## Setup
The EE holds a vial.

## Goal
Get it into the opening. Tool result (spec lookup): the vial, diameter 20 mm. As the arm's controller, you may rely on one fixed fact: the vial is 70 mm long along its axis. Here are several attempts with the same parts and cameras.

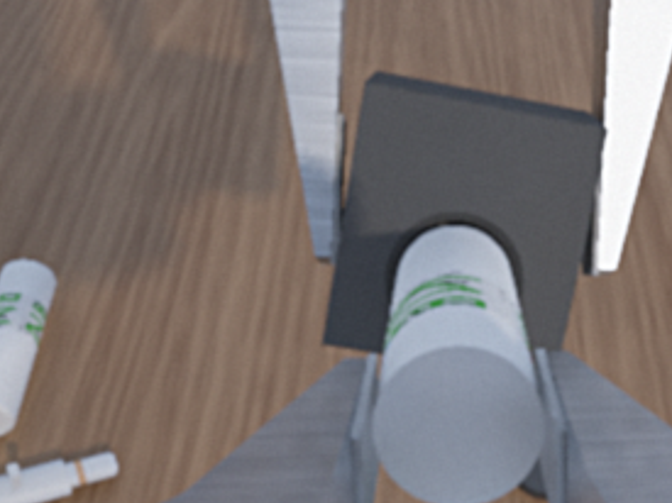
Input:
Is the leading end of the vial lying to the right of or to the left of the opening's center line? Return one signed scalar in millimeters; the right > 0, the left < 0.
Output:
0.0
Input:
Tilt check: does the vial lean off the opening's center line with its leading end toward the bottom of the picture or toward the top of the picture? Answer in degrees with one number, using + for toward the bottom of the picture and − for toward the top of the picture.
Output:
0
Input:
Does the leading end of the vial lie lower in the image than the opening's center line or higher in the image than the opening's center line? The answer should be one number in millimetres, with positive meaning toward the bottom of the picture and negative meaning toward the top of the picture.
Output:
0.0
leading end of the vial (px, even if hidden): (454, 280)
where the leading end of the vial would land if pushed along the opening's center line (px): (454, 279)

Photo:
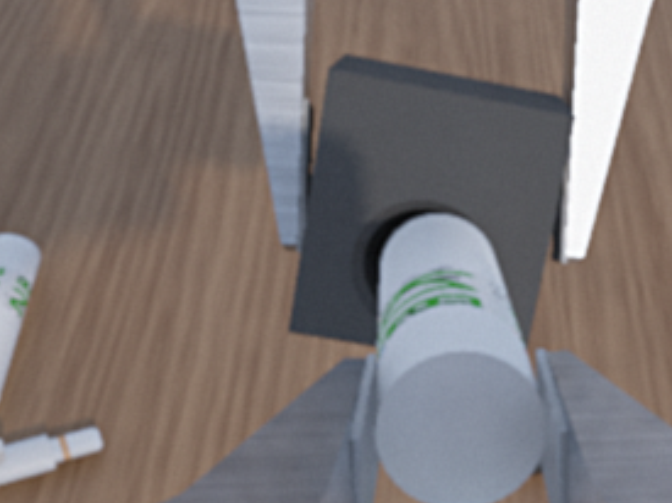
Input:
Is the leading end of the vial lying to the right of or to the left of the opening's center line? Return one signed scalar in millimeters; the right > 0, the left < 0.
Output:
3.0
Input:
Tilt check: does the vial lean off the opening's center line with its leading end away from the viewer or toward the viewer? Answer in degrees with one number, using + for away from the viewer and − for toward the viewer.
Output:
0
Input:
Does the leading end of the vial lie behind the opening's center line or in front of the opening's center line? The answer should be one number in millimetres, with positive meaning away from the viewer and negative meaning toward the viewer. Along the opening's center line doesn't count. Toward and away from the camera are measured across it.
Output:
-0.3
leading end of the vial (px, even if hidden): (438, 268)
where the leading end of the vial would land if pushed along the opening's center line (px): (438, 267)

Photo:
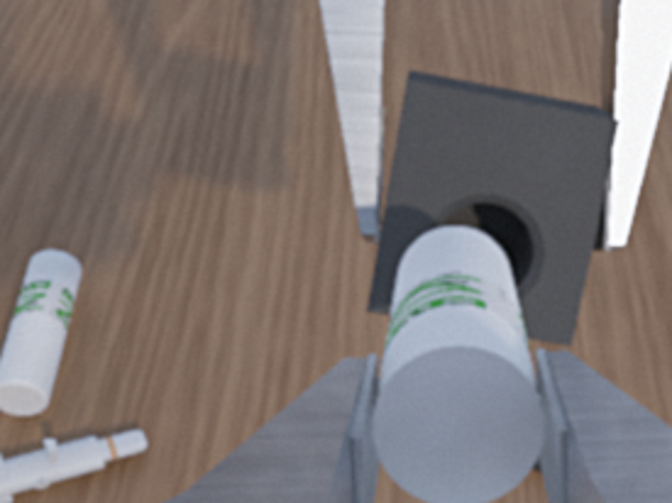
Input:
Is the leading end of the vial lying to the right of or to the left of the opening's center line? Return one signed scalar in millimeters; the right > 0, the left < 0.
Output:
-6.7
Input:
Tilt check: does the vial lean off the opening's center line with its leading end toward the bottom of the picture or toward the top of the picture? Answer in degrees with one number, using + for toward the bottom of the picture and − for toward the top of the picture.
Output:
0
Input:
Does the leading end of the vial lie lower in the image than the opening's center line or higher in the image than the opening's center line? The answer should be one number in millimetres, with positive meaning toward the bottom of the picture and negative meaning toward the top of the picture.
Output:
-1.5
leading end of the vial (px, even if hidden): (454, 280)
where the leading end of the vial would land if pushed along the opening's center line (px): (451, 247)

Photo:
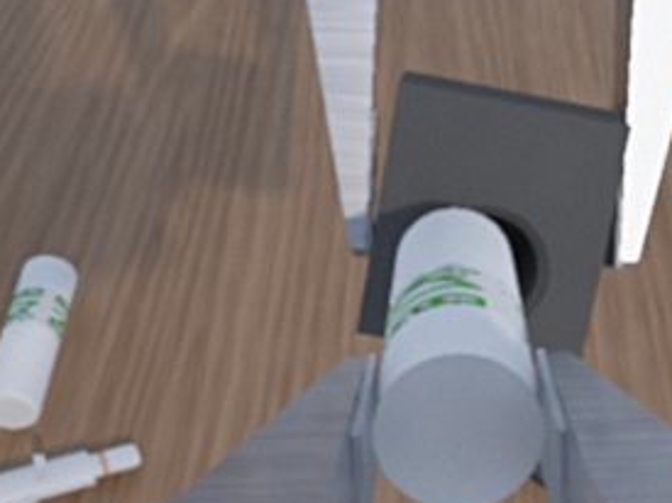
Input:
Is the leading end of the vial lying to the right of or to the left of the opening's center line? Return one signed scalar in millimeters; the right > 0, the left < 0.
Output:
-5.5
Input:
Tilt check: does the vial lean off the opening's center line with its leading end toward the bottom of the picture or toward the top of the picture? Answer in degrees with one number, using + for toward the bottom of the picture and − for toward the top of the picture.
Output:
-3
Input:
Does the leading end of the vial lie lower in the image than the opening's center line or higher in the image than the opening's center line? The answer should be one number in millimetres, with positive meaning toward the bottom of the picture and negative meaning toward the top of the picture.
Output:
-3.8
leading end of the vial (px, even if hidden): (454, 262)
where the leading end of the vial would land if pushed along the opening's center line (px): (453, 251)

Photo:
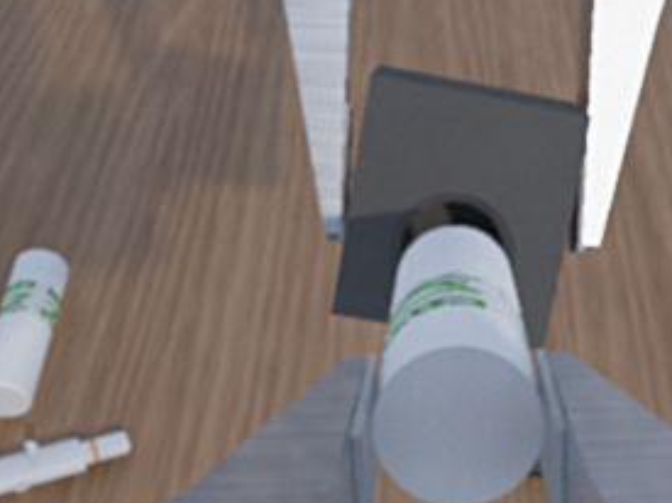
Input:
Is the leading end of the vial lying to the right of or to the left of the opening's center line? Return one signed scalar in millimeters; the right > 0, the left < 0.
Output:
0.3
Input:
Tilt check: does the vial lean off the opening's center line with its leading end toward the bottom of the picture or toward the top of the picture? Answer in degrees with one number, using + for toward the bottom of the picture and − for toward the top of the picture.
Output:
0
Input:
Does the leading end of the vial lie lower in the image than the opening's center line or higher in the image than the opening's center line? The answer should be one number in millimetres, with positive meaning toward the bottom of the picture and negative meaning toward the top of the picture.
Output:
0.1
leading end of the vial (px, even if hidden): (454, 280)
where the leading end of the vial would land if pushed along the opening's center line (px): (453, 255)
